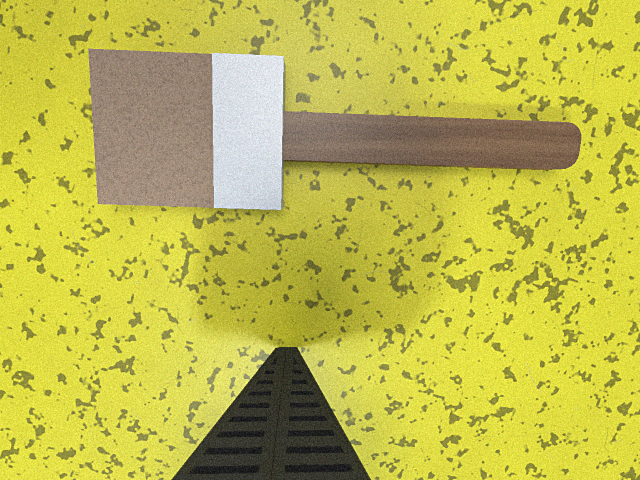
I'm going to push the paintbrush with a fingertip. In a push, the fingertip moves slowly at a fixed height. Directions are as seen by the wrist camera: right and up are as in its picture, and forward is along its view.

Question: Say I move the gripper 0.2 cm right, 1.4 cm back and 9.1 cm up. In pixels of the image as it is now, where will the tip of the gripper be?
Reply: [288, 134]

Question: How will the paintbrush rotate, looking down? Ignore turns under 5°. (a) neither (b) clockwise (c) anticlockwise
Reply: a
